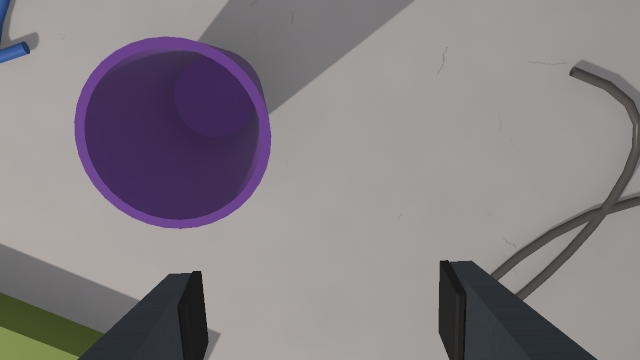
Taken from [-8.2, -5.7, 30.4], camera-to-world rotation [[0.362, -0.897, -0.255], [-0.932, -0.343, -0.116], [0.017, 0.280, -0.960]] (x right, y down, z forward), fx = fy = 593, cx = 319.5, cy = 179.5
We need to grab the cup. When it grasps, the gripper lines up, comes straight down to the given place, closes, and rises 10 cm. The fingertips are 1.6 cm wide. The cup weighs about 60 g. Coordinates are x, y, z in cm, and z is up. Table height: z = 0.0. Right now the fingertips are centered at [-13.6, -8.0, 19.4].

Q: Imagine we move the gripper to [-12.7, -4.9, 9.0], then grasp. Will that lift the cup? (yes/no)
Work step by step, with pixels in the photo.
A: Open fingertips: [179, 120] and [311, 114]
Their height above the table: 9.0 cm
Way in: clear.
The fingers overlap it by 0.9 cm from their tips.
Width at the pads: 0.6 cm
Once gripped, the pads press on it about 5° from head-on.
Weight: about 60 g
Center of mass: [199, 112], 3.2 cm horizontally from the middle of where it's gripped
The pads can hold that.
Answer: yes

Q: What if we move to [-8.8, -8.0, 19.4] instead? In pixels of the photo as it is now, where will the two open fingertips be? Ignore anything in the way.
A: [285, 90] and [544, 79]
